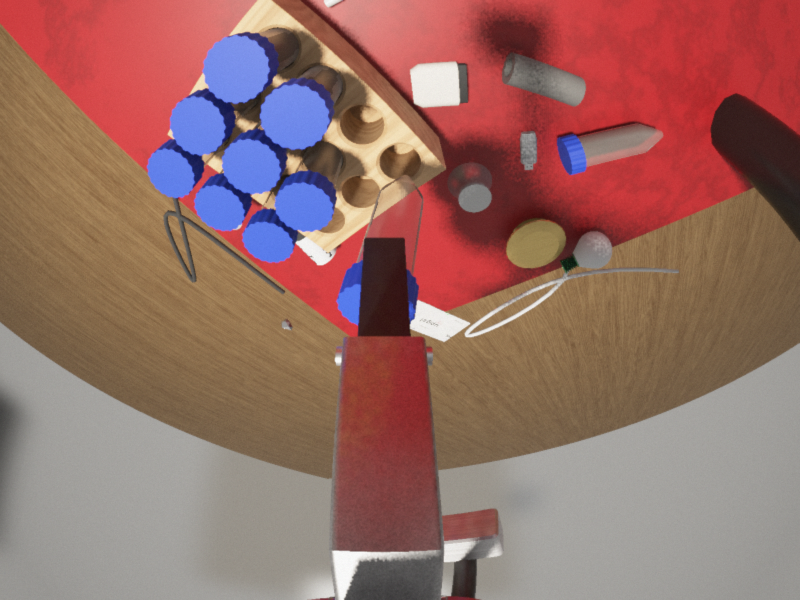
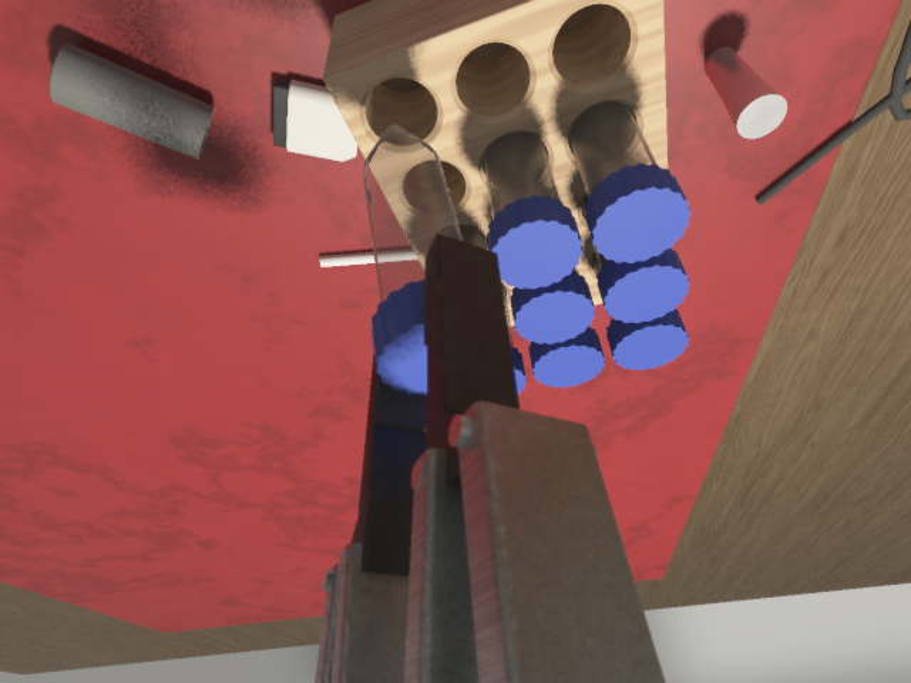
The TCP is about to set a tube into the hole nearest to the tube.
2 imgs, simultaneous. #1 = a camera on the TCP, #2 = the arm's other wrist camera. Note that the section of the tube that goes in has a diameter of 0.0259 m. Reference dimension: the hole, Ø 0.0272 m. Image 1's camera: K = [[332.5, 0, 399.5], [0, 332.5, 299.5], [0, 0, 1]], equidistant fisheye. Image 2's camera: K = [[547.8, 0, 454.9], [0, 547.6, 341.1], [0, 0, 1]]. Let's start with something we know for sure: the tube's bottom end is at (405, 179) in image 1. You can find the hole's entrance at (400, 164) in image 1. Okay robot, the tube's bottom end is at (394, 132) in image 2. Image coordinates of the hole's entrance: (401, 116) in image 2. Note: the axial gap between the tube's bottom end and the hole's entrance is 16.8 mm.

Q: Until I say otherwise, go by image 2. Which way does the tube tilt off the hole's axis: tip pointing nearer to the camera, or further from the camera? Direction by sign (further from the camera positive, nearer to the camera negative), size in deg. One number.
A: -1

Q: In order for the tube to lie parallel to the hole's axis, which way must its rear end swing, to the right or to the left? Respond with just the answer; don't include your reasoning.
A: left

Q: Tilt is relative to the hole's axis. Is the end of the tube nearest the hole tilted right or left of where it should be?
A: left

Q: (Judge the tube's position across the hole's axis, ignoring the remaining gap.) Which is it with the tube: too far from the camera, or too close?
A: Too close to the camera, 3.1 mm.

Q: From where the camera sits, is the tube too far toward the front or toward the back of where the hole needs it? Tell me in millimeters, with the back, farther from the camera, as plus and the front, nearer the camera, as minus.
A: -3.1 mm

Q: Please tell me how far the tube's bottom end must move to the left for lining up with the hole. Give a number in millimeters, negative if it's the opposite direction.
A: -2.7

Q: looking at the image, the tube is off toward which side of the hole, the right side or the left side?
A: the left side
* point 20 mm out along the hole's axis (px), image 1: (399, 179)
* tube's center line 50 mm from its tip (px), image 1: (393, 231)
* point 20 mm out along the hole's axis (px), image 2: (401, 146)
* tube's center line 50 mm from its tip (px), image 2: (414, 227)
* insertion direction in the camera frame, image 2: [-0.06, -0.78, 0.62]
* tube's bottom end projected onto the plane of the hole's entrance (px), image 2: (394, 108)
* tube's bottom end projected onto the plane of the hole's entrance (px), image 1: (405, 166)

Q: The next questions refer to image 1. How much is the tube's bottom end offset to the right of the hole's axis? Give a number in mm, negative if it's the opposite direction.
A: 3.4

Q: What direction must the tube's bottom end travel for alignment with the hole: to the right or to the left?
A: left
